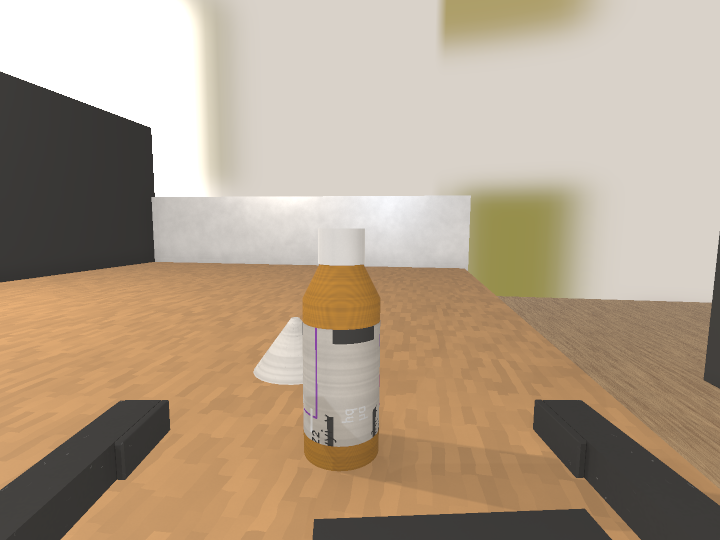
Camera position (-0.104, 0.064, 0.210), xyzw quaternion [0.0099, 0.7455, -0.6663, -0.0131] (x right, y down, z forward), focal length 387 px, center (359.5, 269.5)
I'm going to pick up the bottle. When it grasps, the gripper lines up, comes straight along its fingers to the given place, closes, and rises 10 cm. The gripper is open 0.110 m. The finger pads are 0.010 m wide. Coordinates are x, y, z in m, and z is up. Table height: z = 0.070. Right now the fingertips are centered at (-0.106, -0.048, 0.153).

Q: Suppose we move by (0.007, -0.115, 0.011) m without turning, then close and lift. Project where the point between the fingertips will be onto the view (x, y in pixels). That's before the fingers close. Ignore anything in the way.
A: (338, 303)

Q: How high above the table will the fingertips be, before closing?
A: 0.094 m

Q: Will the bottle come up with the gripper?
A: Yes
